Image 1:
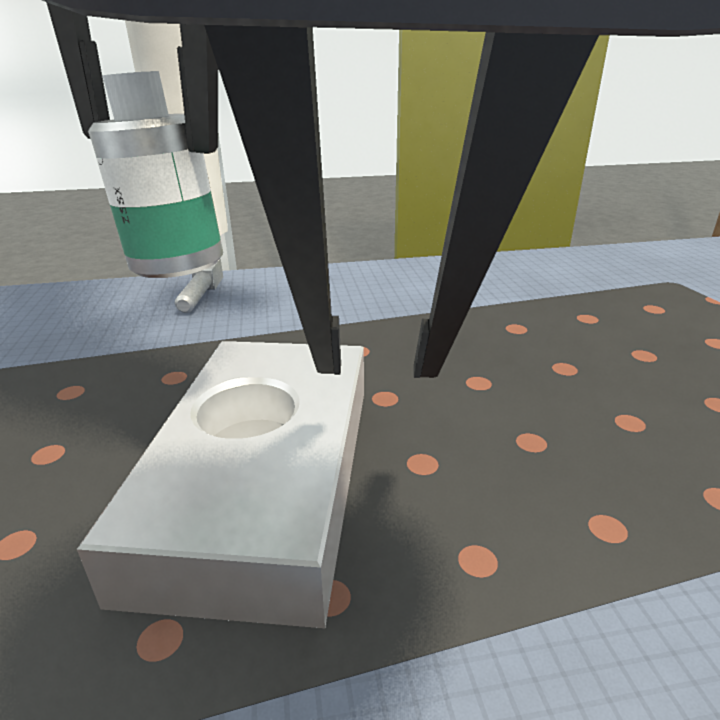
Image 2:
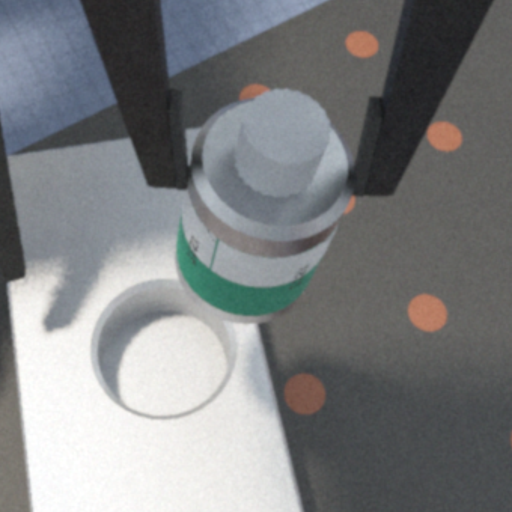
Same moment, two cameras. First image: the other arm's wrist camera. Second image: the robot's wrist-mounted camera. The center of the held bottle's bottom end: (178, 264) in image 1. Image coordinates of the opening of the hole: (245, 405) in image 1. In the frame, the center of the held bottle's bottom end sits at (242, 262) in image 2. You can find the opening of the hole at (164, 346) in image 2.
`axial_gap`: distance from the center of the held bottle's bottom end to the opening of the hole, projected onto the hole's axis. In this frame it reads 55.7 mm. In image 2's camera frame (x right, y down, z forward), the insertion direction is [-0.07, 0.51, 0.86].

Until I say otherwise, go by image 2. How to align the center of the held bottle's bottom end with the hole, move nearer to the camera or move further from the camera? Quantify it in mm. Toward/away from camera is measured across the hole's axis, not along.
Nearer, 2 mm

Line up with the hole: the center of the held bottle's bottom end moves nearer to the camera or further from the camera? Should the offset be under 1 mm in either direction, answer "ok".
Nearer

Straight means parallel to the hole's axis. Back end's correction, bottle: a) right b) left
b

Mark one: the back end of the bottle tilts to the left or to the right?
right

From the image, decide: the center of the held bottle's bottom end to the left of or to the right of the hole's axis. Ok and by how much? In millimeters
Right, 18 mm

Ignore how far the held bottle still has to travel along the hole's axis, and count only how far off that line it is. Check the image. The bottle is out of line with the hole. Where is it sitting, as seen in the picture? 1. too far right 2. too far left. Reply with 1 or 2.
1
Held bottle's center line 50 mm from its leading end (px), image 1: (138, 104)
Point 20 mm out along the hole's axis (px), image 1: (239, 360)
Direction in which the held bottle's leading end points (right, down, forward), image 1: [0.08, 0.88, 0.47]
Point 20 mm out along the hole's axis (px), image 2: (163, 320)
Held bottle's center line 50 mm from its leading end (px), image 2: (279, 150)
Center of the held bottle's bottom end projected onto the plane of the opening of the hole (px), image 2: (228, 344)
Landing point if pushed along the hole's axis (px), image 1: (203, 398)

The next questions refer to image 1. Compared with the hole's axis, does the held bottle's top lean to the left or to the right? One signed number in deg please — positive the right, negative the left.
-3

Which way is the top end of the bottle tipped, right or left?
It's tipped left.

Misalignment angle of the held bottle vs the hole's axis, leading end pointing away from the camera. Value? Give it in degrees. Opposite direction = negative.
-2

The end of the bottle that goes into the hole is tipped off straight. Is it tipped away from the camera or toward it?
toward

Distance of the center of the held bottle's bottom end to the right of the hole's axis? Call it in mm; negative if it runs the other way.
-15

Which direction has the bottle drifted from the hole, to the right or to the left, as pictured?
It has drifted to the left.

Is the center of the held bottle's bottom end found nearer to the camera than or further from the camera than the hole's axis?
Further
